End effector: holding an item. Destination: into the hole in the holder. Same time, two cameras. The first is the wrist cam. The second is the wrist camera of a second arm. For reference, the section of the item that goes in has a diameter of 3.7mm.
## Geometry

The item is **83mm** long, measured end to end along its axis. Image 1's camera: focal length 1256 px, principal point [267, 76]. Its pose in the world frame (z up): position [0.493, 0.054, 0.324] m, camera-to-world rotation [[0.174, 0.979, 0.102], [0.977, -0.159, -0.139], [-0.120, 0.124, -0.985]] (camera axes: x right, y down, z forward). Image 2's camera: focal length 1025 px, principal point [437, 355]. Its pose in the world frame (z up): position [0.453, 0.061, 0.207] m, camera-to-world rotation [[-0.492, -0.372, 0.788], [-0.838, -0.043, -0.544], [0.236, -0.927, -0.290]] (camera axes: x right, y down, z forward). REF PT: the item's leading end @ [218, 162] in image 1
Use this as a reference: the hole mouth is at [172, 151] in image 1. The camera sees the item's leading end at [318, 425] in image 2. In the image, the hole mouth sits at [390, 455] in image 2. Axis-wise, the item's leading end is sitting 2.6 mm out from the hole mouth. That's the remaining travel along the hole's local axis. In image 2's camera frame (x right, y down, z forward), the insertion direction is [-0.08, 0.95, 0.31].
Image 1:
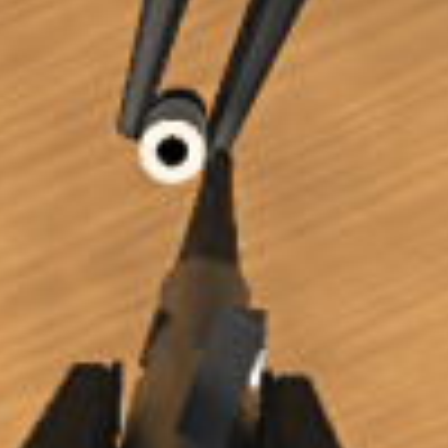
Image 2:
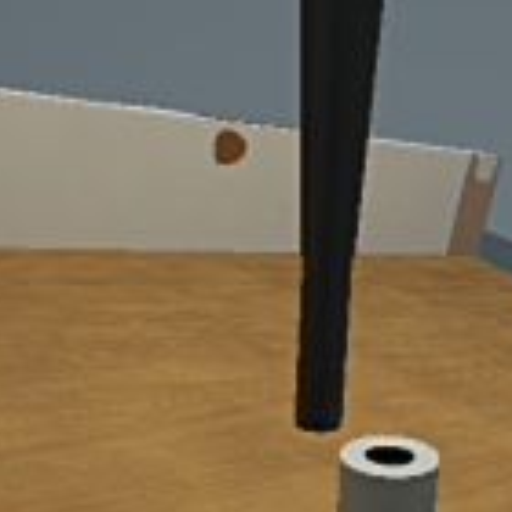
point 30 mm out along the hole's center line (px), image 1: [159, 220]
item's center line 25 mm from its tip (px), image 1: [211, 236]
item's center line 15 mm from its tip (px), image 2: [328, 231]
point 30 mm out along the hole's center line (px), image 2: [417, 63]
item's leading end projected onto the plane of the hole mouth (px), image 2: [316, 456]
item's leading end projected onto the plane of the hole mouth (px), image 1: [219, 157]
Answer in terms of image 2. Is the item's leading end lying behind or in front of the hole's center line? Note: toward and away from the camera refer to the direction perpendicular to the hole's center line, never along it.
in front
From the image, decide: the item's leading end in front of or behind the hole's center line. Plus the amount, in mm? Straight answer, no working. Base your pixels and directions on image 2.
1 mm in front
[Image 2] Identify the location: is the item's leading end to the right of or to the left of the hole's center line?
left
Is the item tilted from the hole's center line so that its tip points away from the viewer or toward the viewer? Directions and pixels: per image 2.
toward
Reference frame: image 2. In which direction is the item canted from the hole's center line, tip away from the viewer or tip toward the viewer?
toward
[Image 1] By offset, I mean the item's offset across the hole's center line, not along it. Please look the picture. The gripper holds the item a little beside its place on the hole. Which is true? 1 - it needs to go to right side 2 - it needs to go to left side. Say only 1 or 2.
2
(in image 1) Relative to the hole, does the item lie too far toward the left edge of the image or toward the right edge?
It lies too far toward the right edge.
